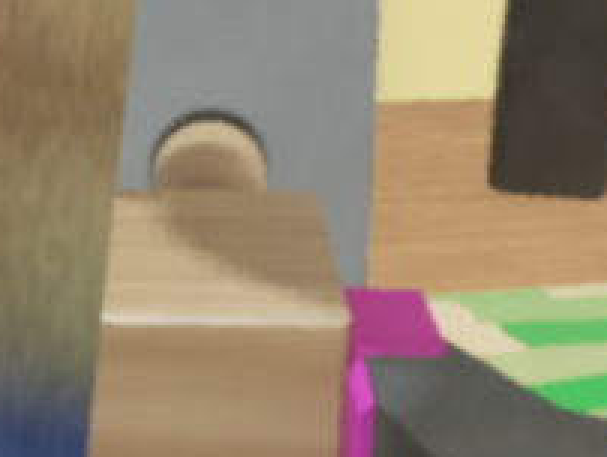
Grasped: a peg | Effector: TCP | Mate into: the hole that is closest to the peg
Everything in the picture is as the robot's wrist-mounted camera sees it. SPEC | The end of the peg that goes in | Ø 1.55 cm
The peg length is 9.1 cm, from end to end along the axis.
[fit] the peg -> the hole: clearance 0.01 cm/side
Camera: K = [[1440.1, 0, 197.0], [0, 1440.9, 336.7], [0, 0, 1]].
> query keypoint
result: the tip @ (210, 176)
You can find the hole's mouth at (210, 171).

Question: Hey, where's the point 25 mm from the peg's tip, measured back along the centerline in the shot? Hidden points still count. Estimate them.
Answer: (209, 224)
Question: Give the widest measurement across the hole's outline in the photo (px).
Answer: 111
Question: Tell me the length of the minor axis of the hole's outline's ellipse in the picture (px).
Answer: 109
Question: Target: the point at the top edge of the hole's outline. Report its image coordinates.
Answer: (210, 115)
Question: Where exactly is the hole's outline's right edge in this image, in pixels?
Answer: (265, 171)
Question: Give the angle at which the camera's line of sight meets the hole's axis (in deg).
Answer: 11
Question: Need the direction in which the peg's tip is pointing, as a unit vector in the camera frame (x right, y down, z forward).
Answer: [0.01, -0.34, 0.94]
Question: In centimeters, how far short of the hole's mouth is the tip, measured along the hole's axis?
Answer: Can't tell exactly from nearly end-on: roughly 0 to 1.8 cm. A side view would settle it.
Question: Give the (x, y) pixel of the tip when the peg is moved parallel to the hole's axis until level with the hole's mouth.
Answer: (209, 171)
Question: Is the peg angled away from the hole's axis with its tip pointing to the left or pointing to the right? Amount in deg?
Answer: 1 degree right
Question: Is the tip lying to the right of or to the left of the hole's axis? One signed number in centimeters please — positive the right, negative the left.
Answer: 0.0
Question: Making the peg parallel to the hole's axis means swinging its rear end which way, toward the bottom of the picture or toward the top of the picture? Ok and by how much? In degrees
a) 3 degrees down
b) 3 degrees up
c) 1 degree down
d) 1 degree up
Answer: b
